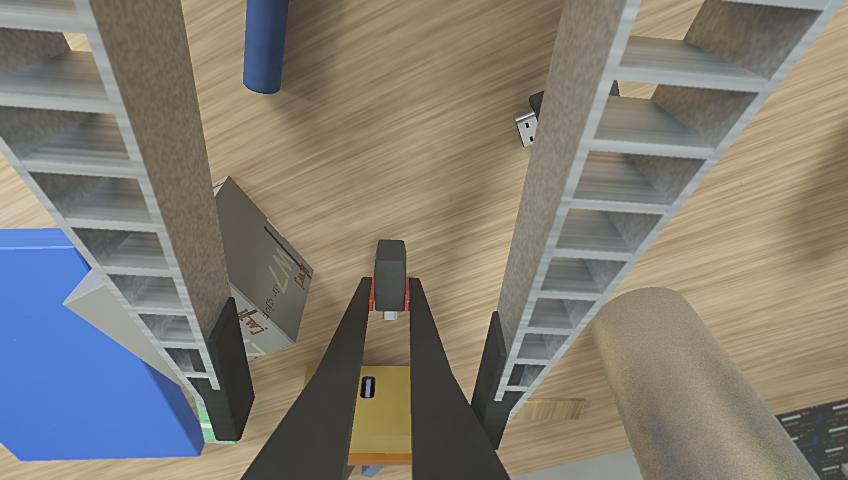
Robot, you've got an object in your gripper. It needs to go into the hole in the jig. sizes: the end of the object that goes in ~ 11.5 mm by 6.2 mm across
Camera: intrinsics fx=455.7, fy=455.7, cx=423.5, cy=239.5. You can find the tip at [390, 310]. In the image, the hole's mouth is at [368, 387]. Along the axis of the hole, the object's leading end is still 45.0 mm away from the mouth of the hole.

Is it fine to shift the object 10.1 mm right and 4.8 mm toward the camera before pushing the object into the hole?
No. That move goes the wrong way. Shift the object 10.1 mm left and 4.8 mm toward the camera. Then push it straight in.
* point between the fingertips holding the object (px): [390, 281]
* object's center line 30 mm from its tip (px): [390, 252]
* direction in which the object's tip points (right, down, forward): [-0.05, 0.82, 0.58]
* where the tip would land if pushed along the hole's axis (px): [389, 377]
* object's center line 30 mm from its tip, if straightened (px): [390, 253]
